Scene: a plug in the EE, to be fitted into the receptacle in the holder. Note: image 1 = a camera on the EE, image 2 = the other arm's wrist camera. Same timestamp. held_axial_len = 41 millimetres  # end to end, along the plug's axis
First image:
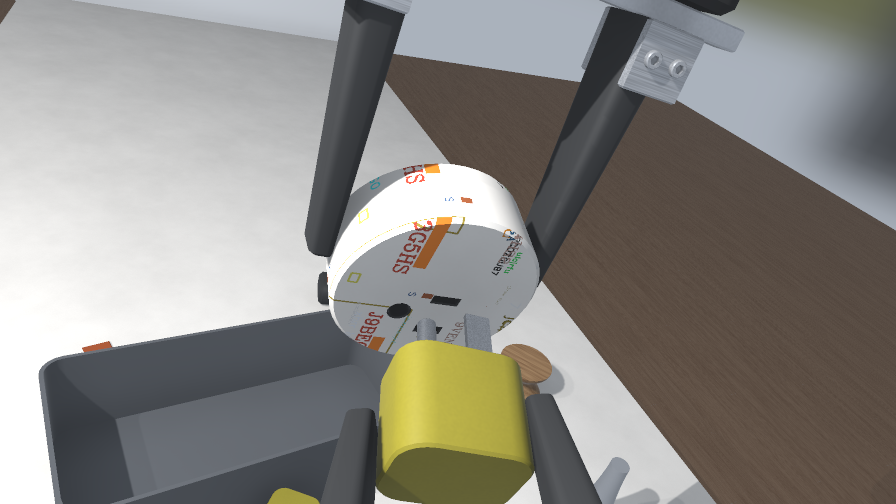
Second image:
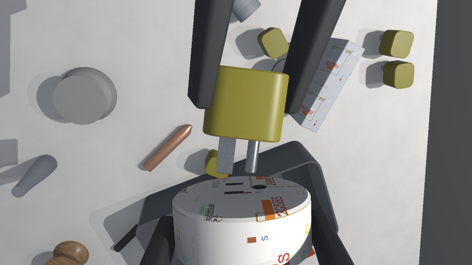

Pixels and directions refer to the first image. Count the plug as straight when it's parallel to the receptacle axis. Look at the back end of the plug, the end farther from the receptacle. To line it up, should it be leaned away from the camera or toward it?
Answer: Away
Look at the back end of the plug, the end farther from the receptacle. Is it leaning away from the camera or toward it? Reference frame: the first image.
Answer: Toward it
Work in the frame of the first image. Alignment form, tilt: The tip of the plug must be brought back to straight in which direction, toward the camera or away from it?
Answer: The tip must be brought back 4.8° toward the camera.
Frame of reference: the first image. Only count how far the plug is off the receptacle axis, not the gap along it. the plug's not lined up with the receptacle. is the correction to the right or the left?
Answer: to the left
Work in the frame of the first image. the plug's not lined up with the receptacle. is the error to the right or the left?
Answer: to the right
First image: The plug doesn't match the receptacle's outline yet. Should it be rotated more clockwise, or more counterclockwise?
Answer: It should be rotated more clockwise.
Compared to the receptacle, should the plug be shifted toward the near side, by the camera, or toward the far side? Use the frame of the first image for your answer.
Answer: Toward the far side, 4 mm.
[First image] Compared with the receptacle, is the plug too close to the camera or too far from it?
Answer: Too close
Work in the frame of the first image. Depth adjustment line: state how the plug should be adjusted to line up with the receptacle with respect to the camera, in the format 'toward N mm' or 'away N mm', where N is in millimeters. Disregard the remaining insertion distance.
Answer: away 4 mm
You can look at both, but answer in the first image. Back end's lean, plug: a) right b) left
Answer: b
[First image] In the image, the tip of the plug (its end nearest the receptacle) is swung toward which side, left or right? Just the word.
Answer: right
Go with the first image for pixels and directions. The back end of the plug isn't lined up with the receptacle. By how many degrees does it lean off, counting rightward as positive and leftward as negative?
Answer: -8.2°
